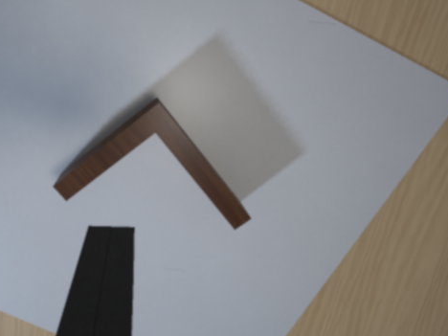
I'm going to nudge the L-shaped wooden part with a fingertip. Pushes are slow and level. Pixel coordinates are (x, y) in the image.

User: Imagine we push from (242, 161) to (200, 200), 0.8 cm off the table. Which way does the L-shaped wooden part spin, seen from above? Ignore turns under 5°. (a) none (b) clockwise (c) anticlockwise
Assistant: b
